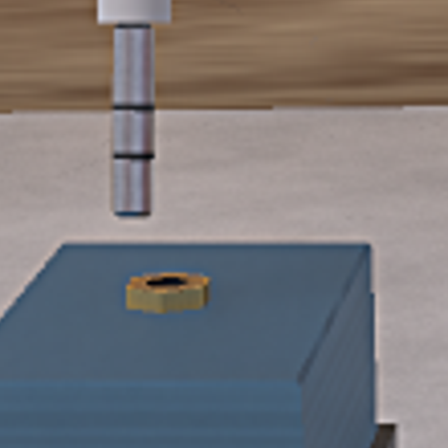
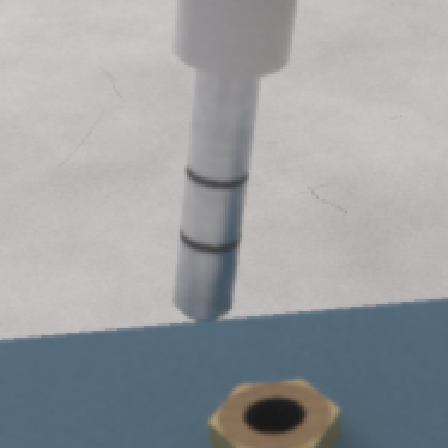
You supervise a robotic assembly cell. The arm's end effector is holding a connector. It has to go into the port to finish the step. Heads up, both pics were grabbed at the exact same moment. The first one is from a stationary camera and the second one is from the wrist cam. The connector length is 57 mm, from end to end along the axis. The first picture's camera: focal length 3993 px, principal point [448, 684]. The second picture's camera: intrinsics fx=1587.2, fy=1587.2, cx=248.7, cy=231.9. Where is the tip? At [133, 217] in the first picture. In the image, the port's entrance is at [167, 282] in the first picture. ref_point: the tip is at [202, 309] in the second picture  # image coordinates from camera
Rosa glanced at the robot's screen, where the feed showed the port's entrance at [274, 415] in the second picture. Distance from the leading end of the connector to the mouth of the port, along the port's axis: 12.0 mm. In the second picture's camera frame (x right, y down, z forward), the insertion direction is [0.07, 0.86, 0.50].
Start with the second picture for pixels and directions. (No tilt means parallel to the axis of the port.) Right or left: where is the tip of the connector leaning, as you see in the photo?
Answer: left
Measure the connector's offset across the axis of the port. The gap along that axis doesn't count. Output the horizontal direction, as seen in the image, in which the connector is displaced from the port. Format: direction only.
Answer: left
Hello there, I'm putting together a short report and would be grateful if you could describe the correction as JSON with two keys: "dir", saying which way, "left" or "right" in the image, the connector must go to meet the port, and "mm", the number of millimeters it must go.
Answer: {"dir": "right", "mm": 7}
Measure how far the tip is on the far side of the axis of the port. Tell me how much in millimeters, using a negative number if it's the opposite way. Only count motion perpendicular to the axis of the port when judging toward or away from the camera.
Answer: 4
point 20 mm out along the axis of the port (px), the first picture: [161, 157]
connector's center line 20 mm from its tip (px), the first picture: [133, 87]
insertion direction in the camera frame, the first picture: [0.02, 0.95, 0.33]
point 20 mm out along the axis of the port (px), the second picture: [262, 257]
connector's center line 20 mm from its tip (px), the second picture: [220, 143]
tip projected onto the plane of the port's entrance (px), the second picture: [211, 400]
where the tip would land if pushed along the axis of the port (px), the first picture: [136, 292]
